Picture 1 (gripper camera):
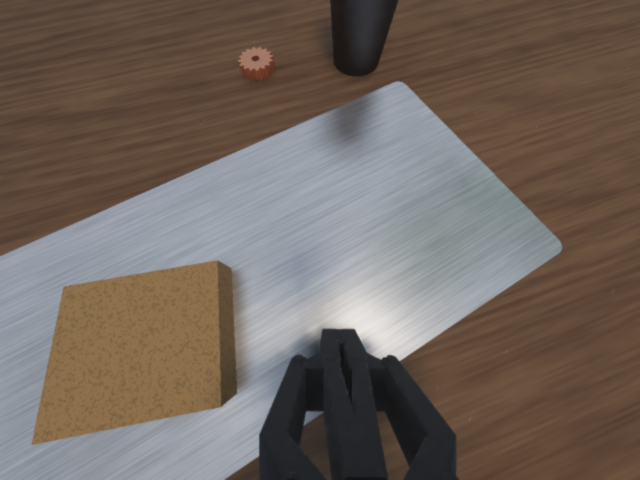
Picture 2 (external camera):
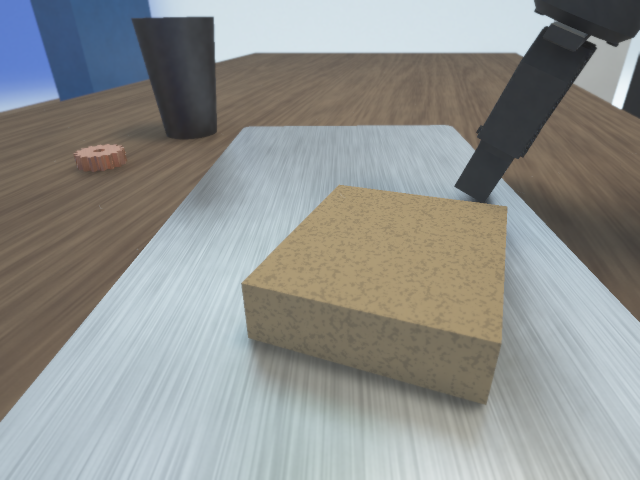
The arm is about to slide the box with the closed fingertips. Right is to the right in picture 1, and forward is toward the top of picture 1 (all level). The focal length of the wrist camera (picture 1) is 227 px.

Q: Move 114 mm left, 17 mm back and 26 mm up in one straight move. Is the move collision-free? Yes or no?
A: No
